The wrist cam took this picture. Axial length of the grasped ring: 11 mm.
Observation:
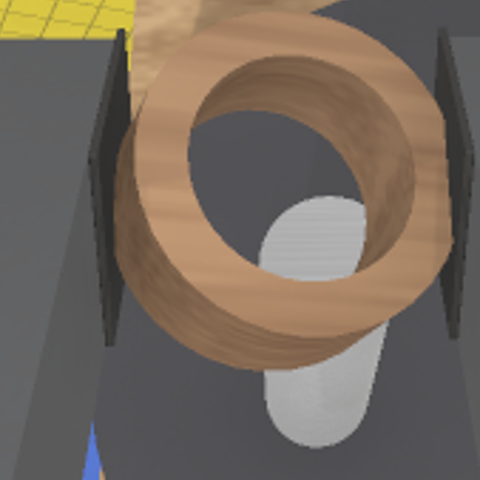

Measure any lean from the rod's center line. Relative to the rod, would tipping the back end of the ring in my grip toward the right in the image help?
No
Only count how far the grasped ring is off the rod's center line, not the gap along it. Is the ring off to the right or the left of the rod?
It's off to the left.
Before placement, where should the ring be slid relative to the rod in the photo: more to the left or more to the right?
It should be slid more to the right.
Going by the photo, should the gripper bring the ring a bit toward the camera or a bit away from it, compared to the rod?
A bit toward the camera, 0.7 mm.
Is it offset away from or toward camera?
Away
